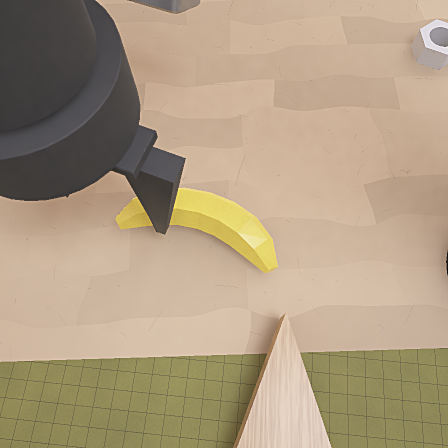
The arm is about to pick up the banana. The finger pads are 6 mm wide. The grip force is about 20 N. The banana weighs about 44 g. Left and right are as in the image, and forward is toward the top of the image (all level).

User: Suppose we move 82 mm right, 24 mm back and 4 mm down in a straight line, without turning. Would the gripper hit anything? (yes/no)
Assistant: yes
